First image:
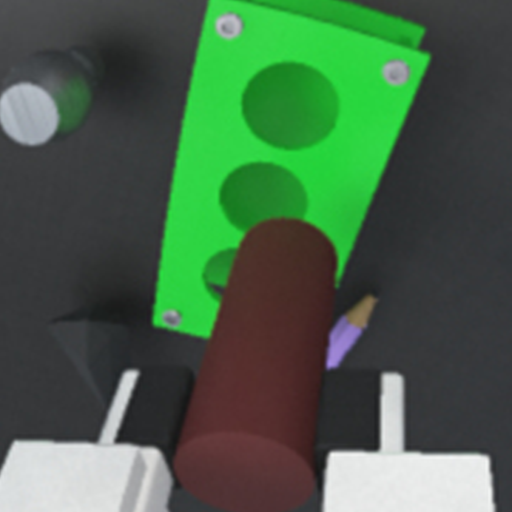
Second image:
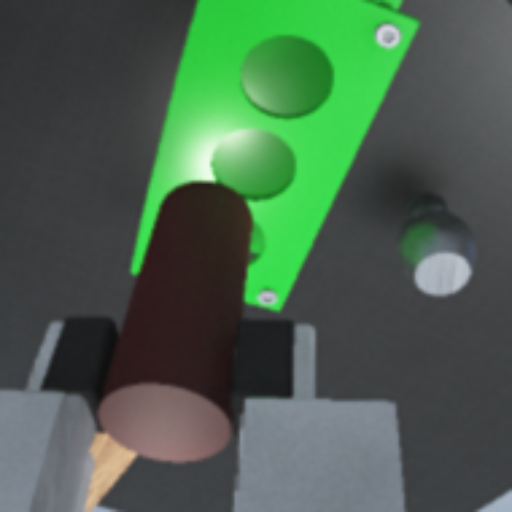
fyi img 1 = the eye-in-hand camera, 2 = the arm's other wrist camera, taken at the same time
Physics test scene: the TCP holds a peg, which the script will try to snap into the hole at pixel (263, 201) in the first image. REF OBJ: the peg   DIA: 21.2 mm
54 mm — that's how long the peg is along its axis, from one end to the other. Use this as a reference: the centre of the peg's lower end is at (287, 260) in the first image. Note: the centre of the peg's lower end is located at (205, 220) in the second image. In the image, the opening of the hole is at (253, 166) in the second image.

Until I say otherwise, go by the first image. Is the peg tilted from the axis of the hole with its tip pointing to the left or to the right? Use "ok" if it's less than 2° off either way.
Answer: ok

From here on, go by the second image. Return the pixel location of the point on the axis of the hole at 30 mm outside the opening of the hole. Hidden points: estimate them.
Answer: (244, 237)

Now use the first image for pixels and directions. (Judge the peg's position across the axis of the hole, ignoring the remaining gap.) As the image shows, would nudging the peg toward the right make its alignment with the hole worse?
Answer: Yes

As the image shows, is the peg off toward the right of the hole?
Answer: Yes

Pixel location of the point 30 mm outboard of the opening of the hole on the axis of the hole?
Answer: (239, 275)

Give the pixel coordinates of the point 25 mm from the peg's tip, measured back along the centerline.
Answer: (269, 341)

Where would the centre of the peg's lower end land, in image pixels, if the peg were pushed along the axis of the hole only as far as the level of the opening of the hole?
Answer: (300, 201)

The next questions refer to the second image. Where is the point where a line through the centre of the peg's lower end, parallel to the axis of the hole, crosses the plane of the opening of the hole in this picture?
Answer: (217, 165)

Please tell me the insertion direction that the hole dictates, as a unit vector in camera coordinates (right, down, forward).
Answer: [0.04, -0.77, 0.63]
